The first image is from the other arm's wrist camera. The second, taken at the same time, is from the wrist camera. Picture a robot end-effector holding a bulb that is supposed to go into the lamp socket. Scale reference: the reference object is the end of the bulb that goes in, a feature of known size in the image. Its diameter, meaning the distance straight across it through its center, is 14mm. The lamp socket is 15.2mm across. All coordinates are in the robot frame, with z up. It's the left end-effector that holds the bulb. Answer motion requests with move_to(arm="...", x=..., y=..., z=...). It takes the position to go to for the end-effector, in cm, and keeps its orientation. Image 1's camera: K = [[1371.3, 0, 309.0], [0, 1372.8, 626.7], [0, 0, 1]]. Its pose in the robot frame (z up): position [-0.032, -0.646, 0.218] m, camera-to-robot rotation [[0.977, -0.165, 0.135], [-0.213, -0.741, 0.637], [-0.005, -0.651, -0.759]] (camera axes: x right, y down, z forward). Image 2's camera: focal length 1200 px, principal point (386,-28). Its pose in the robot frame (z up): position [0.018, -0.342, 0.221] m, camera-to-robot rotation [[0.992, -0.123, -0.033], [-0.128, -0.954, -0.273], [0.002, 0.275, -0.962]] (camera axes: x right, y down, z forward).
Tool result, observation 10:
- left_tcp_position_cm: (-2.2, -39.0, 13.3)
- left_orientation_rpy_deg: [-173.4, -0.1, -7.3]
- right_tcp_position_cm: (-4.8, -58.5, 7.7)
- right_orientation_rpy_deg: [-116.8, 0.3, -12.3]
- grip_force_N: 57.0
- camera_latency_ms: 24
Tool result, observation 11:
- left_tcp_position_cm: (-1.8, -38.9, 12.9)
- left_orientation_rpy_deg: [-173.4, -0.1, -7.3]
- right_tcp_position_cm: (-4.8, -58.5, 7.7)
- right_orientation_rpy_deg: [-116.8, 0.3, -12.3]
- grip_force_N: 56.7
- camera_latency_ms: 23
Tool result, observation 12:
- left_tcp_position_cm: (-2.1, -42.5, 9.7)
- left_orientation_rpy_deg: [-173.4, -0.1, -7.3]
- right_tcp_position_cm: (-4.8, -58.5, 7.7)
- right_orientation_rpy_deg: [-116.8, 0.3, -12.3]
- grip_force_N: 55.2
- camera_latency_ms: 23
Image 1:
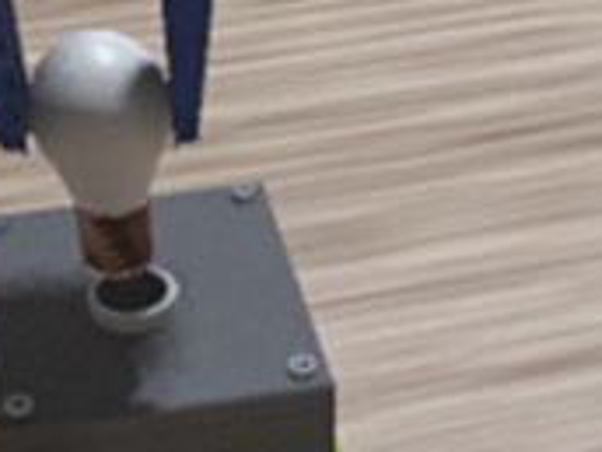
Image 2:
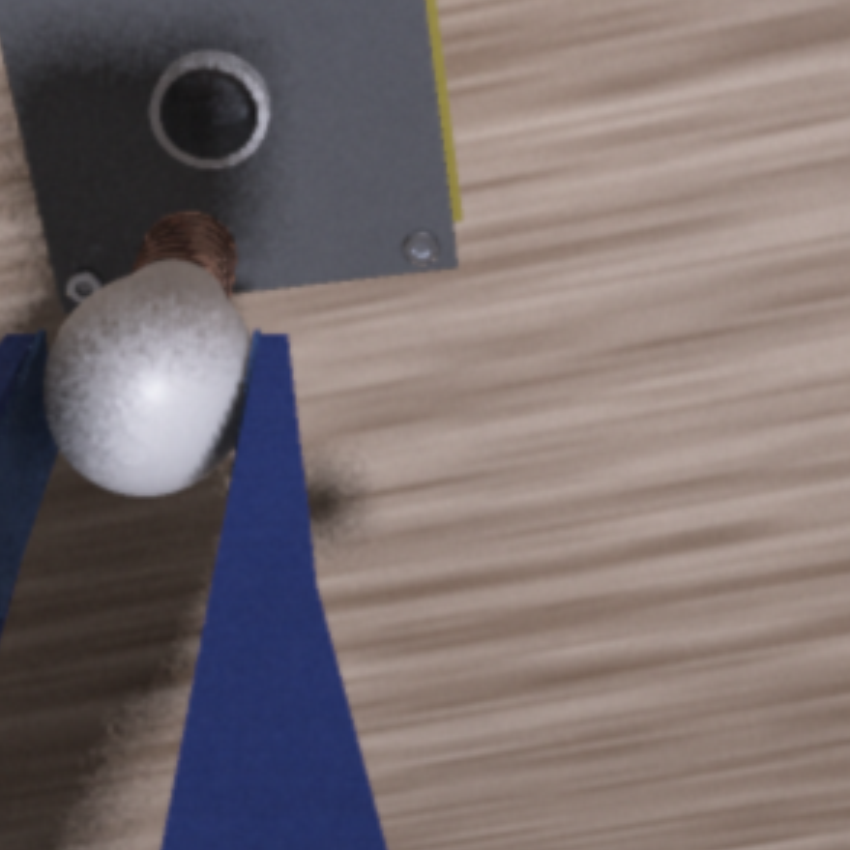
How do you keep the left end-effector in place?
move_to(arm="left", x=-2.1, y=-42.5, z=9.7)
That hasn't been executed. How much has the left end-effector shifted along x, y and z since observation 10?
(0.1, -3.5, -3.6)
